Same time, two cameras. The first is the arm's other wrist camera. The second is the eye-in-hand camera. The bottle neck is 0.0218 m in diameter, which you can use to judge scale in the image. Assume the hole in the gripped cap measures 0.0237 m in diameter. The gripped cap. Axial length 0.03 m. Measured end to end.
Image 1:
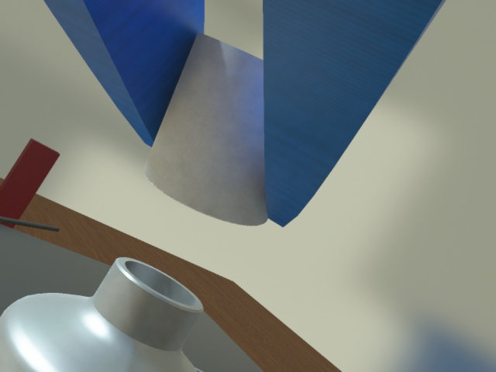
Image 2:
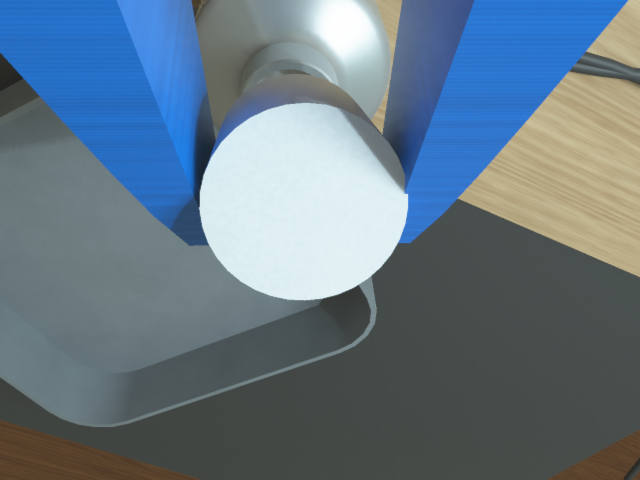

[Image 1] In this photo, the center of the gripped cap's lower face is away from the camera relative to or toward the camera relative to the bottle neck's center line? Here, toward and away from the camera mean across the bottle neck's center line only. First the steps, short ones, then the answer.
Image 1: leading end at (206, 193), bottle neck at (161, 282)
Image 2: leading end at (296, 153), bottle neck at (289, 109)
Let g be the gap along the axis, d the offset away from image 1's camera, and s the offset to the right in image 1
s ≈ -1.7 mm
In image 1 it looks 20.7 mm out along the axis: 0.98 g + 0.22 d = 20.7
In image 2 it looks 8.0 mm out along the axis: 0.46 g + 0.84 d + 0.28 s = 8.0
Solving: g = 21.5 mm, d = -1.7 mm
Answer: toward

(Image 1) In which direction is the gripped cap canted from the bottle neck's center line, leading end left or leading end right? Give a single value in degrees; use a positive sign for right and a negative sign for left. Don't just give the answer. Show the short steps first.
Leading end at (206, 193)
20 mm back along its center line: (244, 107)
If it were straight, that would be at (254, 114)
The difference has a component of 11.9 px left
At about 4.74 px/mm, that's 11.9 / 4.74 = 2.5 mm
Its back end leans asin(2.5 / 20) = 7° that way, so its leading end points right
Answer: 7

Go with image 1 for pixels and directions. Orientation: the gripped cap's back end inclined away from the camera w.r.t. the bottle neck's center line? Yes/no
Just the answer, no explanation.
no

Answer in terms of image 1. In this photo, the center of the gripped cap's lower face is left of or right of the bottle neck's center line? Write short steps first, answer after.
Leading end at (206, 193), bottle neck at (161, 282)
Gap along the axis ≈ 21.6 mm
Pushed straight on, it lands at (153, 280)
Its miss has a component of 8.1 px left
Scale that way ≈ 4.67 px/mm
Offset = 8.1 / 4.67 = 1.7 mm
Answer: left

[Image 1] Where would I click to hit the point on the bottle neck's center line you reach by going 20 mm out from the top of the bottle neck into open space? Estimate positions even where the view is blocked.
(209, 203)

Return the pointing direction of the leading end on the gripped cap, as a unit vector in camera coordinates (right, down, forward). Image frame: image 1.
[-0.41, 0.89, 0.22]

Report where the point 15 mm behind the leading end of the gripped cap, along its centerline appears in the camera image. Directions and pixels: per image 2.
(300, 177)

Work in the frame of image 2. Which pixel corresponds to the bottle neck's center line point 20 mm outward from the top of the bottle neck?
(290, 159)

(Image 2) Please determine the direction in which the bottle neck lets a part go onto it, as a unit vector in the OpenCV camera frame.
[-0.04, -0.64, 0.76]

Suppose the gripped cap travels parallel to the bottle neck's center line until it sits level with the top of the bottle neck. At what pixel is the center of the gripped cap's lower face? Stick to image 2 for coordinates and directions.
(294, 99)

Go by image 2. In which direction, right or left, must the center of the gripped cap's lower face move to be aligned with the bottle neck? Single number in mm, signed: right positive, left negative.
-1.1

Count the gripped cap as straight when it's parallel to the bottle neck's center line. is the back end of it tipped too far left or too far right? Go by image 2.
right

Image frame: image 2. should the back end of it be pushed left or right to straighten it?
left
